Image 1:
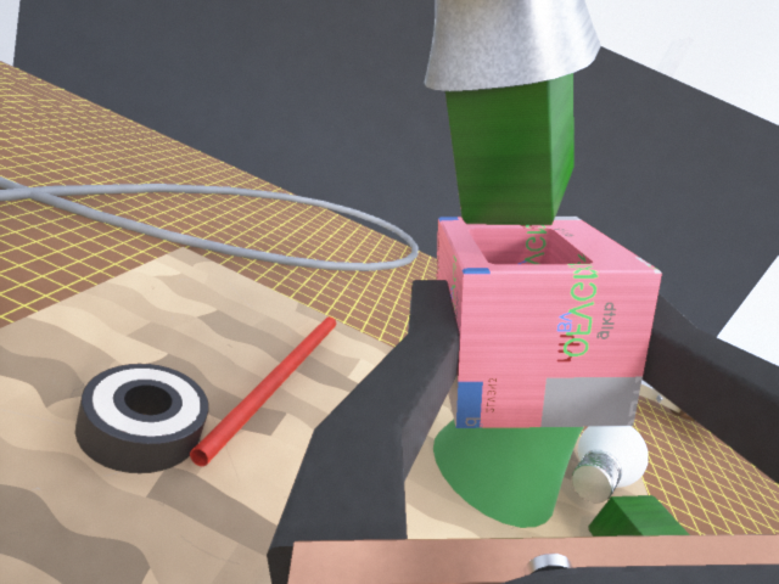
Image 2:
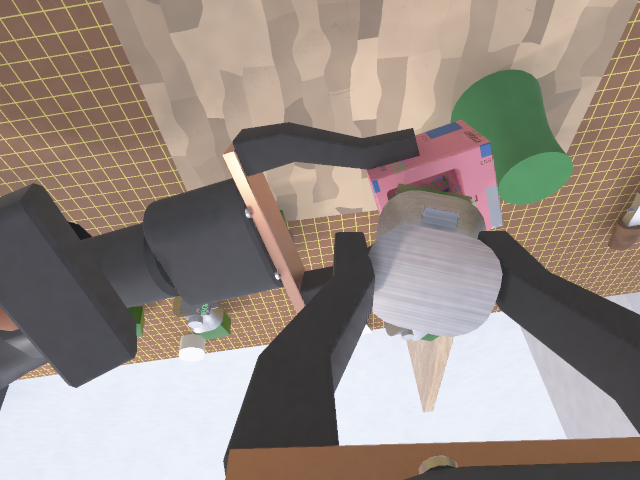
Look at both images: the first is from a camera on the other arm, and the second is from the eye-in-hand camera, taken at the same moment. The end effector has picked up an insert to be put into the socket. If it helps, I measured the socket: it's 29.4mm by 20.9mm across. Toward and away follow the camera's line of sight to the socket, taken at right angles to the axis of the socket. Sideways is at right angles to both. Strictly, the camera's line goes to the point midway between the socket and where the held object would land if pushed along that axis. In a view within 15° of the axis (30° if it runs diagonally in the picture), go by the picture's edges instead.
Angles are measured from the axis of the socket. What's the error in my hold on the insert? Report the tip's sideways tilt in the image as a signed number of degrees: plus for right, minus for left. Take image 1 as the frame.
7.6°
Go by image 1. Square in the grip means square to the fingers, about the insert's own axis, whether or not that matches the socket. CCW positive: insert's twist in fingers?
-7.0°
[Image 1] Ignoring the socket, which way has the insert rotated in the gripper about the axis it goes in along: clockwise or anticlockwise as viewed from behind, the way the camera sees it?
clockwise
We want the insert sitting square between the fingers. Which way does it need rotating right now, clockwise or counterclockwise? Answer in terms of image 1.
It needs rotating counterclockwise, by 7.0°.
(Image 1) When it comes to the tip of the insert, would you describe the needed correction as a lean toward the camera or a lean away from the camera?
Toward
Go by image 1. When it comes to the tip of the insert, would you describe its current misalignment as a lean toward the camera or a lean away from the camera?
Away
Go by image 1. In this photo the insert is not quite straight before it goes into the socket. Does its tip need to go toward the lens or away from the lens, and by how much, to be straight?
Toward the lens, 14.5°
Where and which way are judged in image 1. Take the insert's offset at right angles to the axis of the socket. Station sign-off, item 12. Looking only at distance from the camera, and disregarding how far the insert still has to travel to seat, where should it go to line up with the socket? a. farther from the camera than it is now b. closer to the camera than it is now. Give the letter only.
a
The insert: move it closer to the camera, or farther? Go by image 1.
Farther
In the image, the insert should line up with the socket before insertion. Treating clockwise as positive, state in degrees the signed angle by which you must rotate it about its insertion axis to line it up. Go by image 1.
-25.9°
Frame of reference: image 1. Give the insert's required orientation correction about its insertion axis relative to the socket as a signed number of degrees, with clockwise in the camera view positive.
-25.9°
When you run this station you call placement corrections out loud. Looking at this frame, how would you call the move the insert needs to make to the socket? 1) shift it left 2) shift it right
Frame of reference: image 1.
2
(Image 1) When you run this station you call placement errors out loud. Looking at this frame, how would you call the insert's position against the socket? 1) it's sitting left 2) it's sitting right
1
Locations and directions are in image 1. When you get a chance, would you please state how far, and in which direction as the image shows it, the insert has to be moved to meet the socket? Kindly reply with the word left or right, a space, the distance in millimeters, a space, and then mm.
right 1.5 mm
